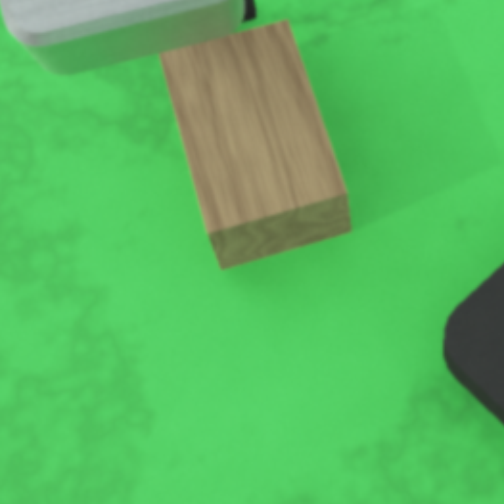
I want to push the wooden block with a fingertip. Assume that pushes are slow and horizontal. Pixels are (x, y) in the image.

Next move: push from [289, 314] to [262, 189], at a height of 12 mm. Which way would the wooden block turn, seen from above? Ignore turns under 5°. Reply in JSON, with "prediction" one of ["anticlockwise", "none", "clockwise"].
{"prediction": "none"}
